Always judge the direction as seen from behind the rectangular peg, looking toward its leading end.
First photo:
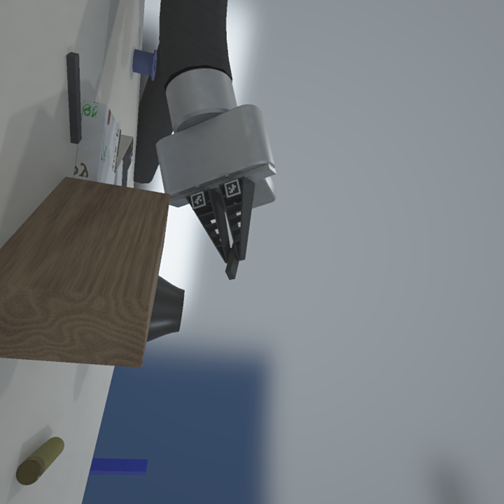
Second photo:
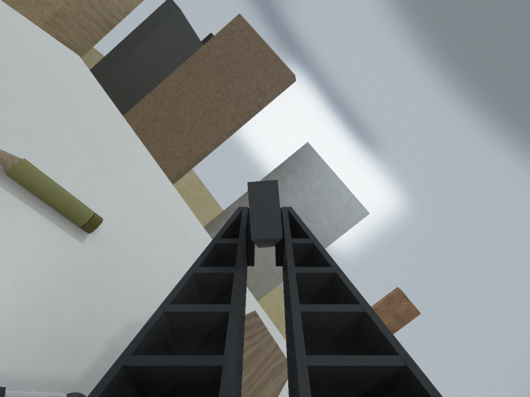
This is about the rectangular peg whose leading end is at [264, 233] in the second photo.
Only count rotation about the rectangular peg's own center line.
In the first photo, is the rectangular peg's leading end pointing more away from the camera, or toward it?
Toward
